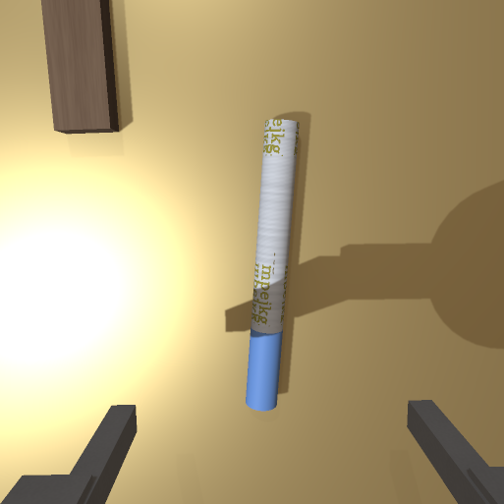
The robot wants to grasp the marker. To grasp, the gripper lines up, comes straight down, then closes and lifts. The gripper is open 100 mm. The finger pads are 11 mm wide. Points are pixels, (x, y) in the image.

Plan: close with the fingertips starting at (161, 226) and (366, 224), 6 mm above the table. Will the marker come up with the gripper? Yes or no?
Yes
